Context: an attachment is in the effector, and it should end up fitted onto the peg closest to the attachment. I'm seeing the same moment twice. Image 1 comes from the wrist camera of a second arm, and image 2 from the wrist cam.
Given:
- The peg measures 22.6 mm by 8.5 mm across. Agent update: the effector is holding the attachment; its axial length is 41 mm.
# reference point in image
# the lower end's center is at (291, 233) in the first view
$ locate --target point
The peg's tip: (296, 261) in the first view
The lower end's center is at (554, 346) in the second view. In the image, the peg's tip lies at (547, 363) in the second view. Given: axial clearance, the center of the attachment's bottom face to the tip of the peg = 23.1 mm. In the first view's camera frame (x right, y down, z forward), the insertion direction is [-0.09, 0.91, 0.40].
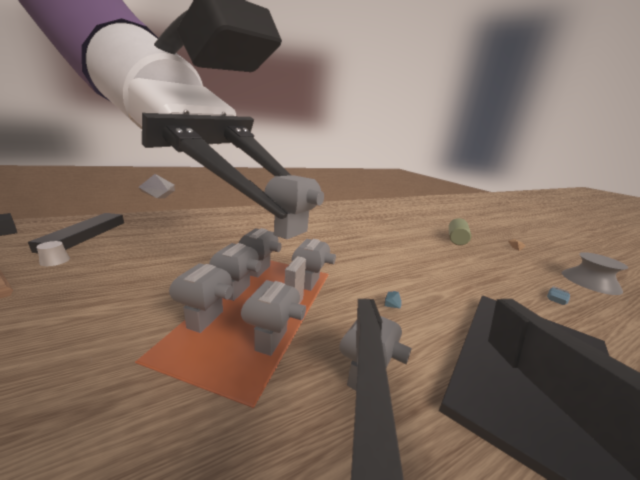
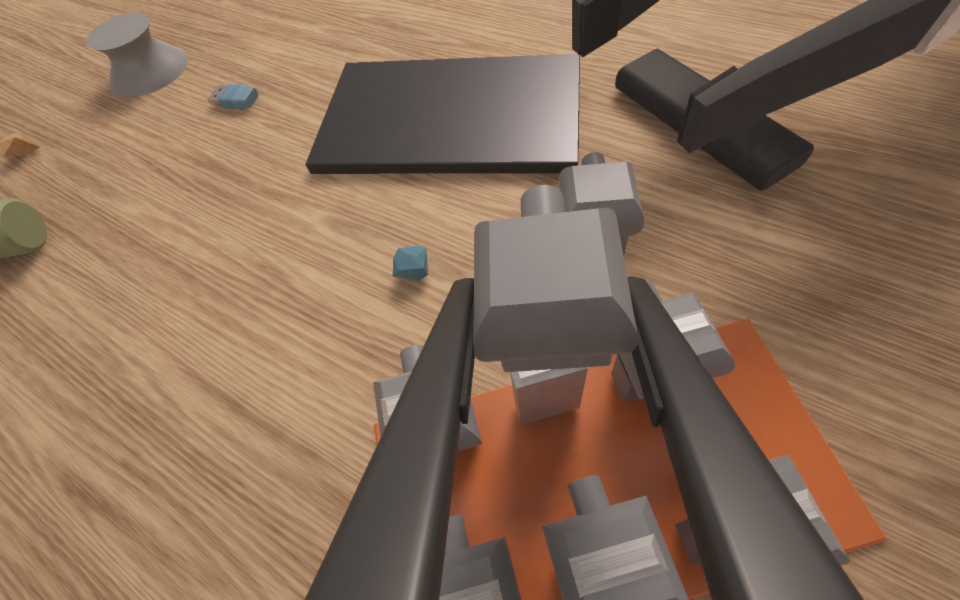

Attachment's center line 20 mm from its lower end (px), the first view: (292, 207)
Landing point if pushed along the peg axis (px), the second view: (553, 378)

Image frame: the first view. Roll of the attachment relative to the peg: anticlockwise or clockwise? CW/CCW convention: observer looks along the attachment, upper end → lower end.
Clockwise

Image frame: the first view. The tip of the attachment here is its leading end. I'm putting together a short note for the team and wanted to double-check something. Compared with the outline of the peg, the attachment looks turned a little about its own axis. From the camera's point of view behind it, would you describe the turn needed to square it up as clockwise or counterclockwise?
Counterclockwise
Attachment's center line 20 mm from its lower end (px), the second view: (551, 309)
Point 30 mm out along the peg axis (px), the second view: (548, 316)

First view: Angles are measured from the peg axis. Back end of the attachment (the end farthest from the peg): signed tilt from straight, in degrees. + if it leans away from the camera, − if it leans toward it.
3°

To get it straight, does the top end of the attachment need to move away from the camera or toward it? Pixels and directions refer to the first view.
Toward

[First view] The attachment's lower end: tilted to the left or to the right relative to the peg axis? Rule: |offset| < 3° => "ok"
ok

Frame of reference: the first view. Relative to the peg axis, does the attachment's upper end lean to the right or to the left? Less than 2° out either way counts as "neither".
neither
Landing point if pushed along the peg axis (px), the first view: (289, 260)

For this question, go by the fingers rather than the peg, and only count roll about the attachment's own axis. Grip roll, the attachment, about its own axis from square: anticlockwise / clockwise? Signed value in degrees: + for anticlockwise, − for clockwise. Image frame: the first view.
2
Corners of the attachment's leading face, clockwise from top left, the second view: (502, 327), (604, 319), (611, 366), (503, 372)

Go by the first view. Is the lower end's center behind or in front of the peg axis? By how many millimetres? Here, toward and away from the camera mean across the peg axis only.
1.9 mm behind

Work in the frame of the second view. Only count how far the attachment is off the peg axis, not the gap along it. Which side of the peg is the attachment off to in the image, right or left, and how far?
Right, 1.7 mm

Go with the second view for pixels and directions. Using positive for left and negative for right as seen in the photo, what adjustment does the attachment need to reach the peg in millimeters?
+1.7 mm
